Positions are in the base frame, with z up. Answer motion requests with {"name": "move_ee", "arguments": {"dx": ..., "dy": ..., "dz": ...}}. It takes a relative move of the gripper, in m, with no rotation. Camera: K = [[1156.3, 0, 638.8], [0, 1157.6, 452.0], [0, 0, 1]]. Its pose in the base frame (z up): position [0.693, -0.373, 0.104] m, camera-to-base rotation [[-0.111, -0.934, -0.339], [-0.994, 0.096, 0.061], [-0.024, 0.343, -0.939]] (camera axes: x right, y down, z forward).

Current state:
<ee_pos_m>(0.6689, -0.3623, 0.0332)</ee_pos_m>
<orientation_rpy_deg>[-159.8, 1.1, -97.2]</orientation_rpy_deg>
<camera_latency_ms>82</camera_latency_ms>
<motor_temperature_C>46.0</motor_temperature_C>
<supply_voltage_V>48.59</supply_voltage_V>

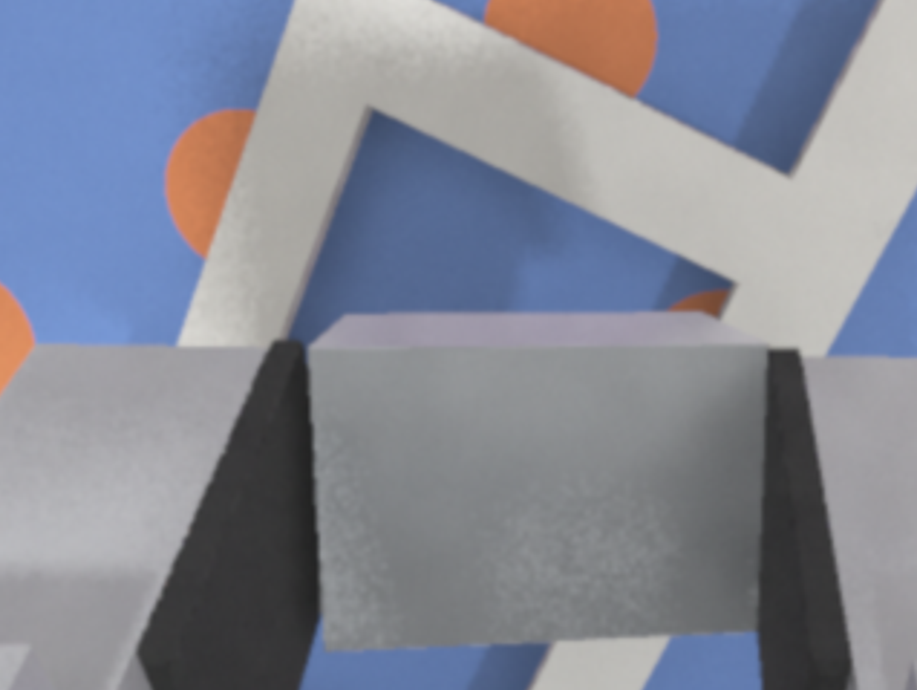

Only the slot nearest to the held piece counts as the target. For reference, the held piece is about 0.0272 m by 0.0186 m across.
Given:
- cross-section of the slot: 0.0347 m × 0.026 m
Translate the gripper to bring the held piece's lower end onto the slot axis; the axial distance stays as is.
{"name": "move_ee", "arguments": {"dx": 0.0051, "dy": 0.0036, "dz": 0.0000}}
